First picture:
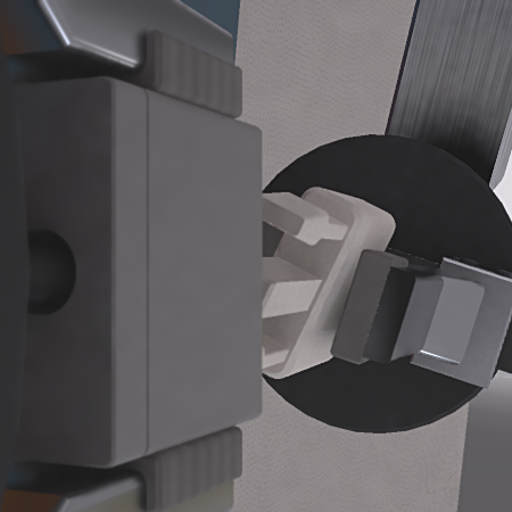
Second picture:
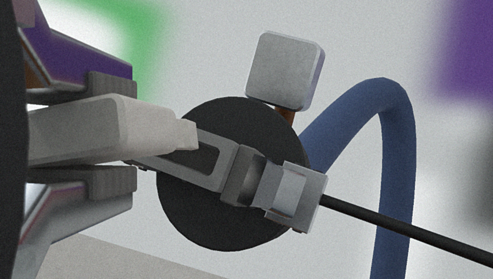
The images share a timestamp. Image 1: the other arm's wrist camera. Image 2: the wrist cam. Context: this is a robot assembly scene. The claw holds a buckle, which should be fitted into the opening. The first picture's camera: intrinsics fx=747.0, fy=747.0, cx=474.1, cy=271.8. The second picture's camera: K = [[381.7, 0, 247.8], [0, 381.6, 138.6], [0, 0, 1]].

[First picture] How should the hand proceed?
Tilt the buckle's back end 8° to the near side, pivoting on its tip. Twist it 27° clockwise, as seen from its back end. Shift the buckle 2.1 mm toward the top of the picture. Then push it straight in.

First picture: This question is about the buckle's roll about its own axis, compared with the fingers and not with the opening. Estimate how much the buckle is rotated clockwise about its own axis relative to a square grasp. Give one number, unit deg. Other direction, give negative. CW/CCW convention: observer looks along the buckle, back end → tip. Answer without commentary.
-9
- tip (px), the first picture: (241, 287)
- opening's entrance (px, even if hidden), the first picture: (204, 272)
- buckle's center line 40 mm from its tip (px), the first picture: (337, 280)
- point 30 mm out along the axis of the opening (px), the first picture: (320, 272)
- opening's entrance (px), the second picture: (176, 148)
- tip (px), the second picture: (159, 141)
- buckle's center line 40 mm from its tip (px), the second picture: (59, 133)
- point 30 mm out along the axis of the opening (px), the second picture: (124, 127)
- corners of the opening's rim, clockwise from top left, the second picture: (144, 121), (221, 149), (210, 177), (133, 148)
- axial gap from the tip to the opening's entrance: 7.9 mm
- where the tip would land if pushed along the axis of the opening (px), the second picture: (170, 146)
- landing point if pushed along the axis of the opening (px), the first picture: (204, 288)
